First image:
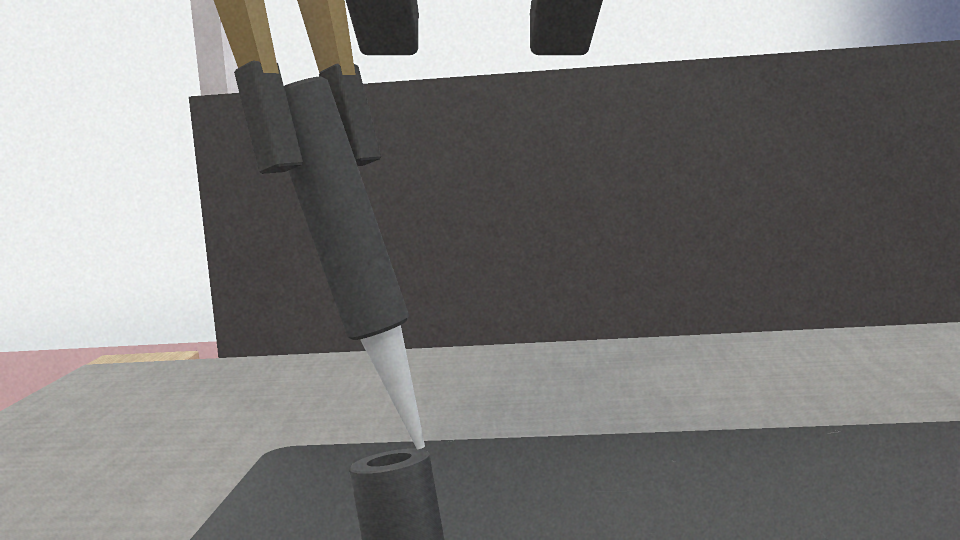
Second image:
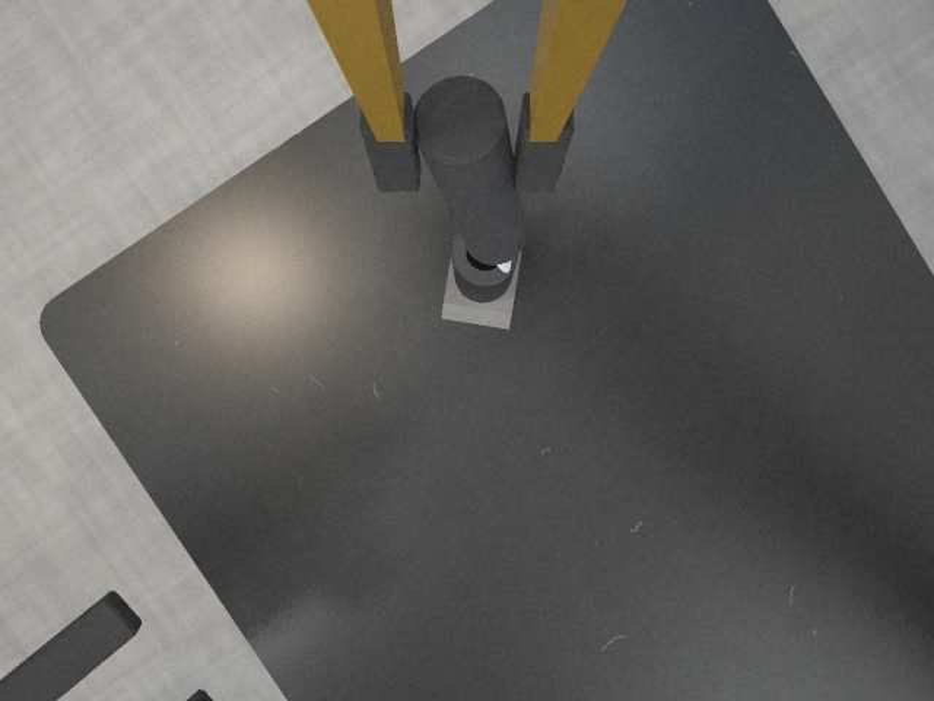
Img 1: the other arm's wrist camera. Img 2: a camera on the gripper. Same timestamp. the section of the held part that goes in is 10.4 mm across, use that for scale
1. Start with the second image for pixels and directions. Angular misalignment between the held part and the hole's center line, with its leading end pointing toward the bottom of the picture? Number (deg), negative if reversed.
5
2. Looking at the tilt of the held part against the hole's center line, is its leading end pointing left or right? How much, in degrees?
8° right
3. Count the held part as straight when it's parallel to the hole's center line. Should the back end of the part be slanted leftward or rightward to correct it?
It should be slanted rightward.
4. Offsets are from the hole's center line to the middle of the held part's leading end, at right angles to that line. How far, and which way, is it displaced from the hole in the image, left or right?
6.1 mm right
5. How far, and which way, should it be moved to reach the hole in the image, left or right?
6.1 mm left
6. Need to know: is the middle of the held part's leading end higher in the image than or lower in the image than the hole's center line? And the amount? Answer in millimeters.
5.3 mm lower
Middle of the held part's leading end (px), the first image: (420, 447)
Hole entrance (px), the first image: (389, 459)
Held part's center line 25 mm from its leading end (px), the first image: (387, 351)
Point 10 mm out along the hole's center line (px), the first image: (382, 419)
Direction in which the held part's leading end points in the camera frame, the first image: [0.32, 0.94, 0.10]
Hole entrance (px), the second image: (485, 252)
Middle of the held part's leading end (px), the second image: (506, 269)
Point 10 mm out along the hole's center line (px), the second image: (485, 244)
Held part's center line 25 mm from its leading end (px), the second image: (497, 242)
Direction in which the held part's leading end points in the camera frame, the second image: [0.14, 0.16, 0.98]
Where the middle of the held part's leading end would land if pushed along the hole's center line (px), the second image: (505, 270)
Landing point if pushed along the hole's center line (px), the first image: (421, 452)
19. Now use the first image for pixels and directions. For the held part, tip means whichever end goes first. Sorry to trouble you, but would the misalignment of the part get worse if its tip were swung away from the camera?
Yes
